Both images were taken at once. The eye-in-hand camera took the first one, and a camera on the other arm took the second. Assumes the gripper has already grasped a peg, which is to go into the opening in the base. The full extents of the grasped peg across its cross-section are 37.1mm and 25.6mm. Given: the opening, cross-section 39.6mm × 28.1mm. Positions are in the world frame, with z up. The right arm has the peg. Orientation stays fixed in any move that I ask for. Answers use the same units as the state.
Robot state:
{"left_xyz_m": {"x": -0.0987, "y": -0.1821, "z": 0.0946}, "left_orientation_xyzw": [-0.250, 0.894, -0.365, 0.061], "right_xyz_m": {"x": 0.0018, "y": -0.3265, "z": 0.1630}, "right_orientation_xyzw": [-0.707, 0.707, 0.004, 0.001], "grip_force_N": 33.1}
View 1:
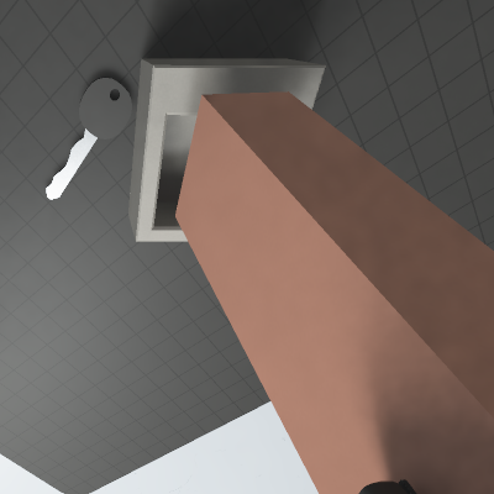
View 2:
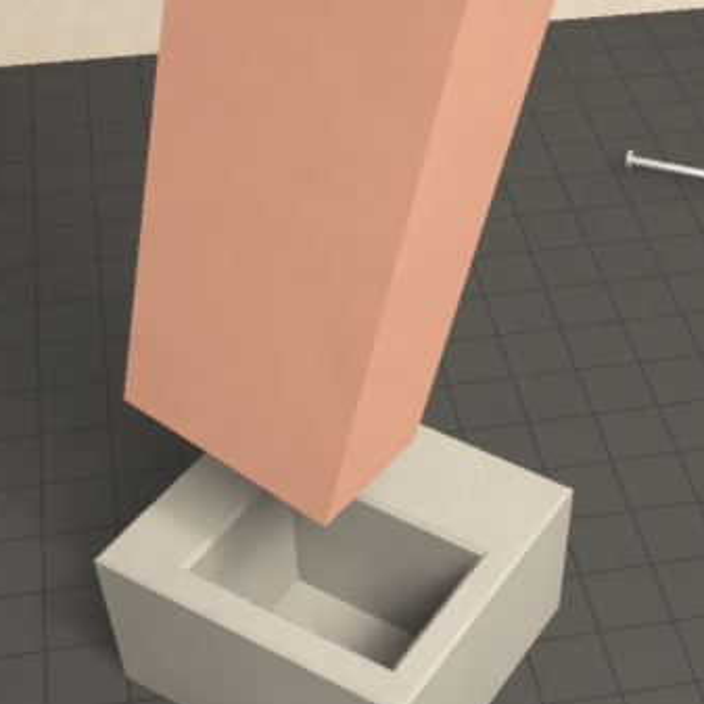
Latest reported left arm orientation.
[-0.250, 0.894, -0.365, 0.061]

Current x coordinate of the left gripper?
-0.0987 m

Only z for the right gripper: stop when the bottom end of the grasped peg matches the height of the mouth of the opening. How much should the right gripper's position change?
{"x": 0.0000, "y": 0.0000, "z": -0.0244}

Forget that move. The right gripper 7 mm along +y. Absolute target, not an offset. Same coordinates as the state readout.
{"x": 0.0018, "y": -0.3195, "z": 0.1630}
